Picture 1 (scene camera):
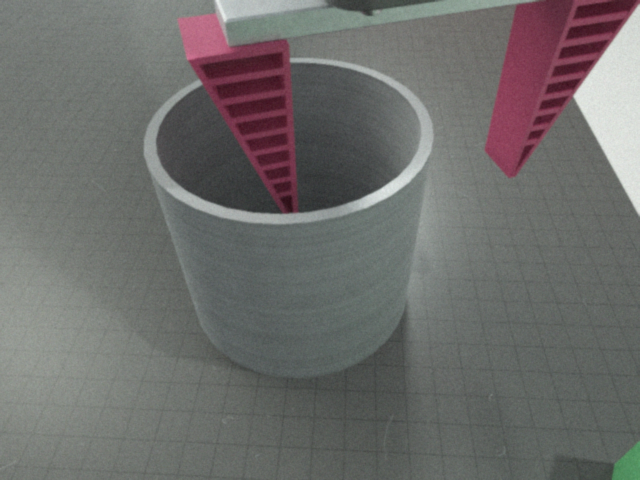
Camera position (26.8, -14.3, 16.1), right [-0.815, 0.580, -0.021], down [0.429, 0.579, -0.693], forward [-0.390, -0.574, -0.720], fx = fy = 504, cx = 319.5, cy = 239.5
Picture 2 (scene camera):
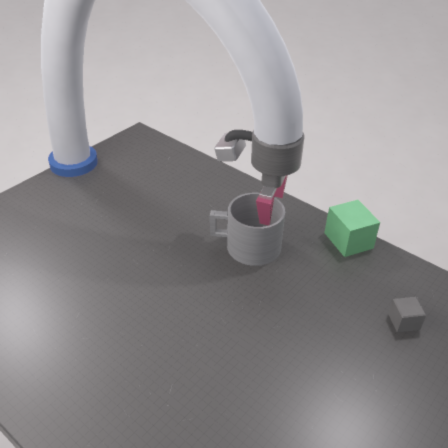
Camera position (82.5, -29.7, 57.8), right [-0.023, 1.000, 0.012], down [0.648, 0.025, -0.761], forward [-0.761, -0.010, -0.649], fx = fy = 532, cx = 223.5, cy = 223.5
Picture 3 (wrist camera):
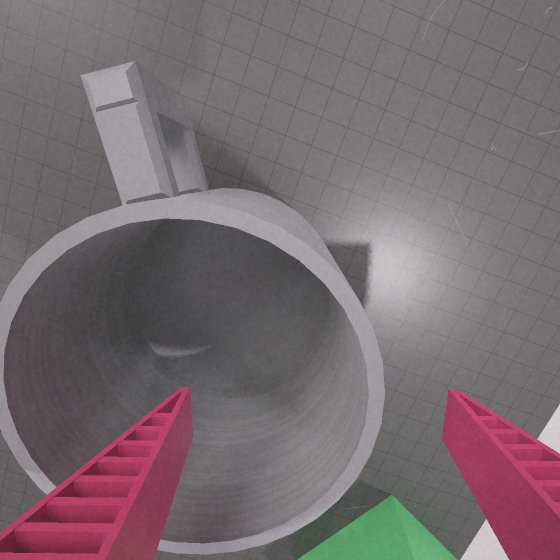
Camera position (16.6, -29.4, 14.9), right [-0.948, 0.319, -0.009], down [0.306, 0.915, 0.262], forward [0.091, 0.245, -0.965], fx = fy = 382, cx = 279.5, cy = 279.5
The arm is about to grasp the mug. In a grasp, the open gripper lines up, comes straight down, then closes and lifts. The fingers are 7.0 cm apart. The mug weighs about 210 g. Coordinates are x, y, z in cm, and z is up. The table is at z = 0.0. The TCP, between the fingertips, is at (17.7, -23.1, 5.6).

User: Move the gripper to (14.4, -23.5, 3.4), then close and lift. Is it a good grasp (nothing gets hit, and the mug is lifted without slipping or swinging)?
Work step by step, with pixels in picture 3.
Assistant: Open fingertips: (297, 335) and (515, 336)
Their height above the table: 3.4 cm
Way in: clear.
The fingers overlap it by 4.1 cm from their tips.
Width at the pads: 0.4 cm
Once gripped, the pads press on it about 10° from head-on.
Weight: about 210 g
Center of mass: (215, 308), 4.3 cm horizontally from the middle of where it's gripped
The pads can hold that.
Answer: Yes
